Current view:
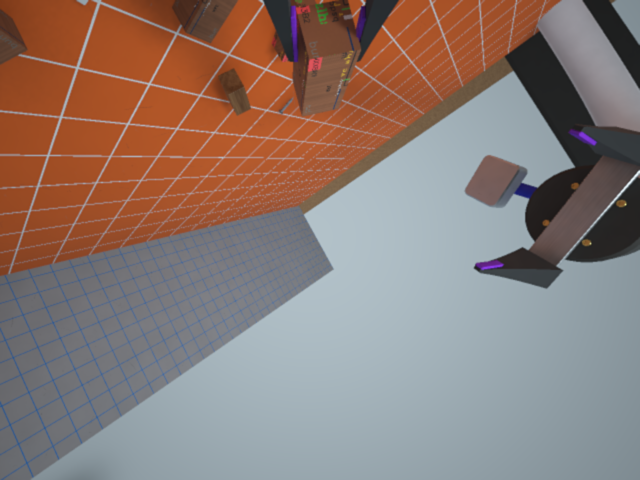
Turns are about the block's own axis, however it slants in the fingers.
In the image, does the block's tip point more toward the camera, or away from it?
Away
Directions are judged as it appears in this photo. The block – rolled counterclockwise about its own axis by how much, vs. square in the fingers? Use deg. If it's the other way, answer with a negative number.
15
